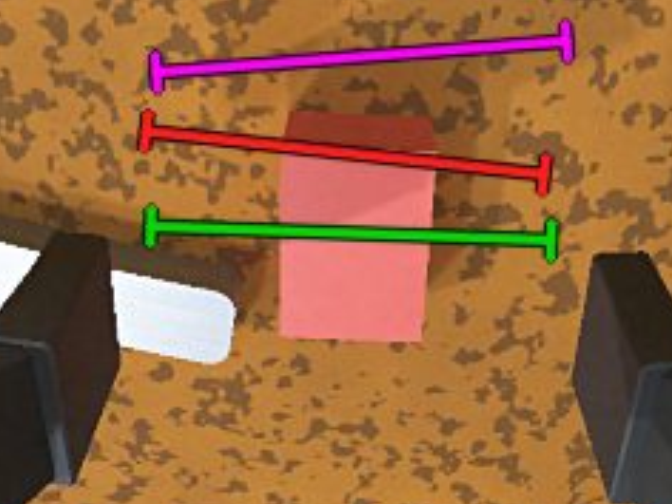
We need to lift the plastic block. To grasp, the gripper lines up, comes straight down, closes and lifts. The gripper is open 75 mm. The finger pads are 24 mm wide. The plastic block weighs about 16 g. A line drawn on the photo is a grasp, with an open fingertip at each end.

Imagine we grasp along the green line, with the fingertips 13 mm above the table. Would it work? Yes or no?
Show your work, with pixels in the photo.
Open fingertips: (150, 226) and (551, 240)
Way in: clear.
The fingers overlap it by 4 mm from their tips.
Width at the pads: 26 mm
Once gripped, the pads press on it head-on.
Weight: about 16 g
Center of mass: (355, 228), 1 mm horizontally from the middle of where it's gripped
The pads can hold that.
Answer: Yes
